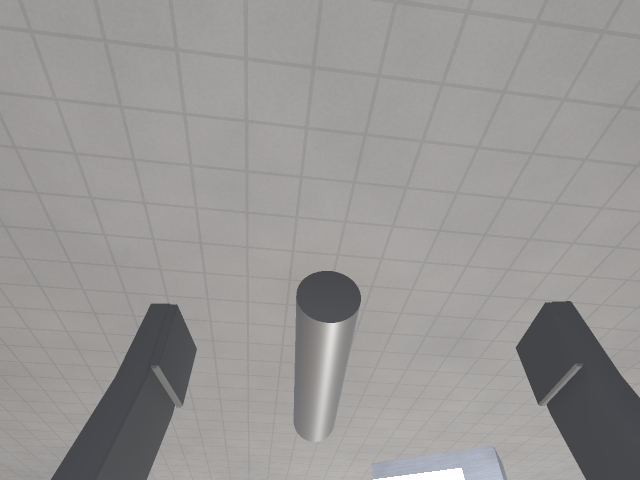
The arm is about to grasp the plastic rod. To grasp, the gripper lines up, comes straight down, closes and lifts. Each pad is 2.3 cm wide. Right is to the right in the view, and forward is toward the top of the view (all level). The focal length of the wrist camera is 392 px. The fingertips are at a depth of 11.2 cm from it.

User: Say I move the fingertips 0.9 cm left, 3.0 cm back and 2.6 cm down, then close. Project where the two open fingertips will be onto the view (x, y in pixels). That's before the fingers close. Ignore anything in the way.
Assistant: (199, 314) and (450, 312)

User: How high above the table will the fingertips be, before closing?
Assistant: 0.9 cm

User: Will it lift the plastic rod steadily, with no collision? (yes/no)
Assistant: yes
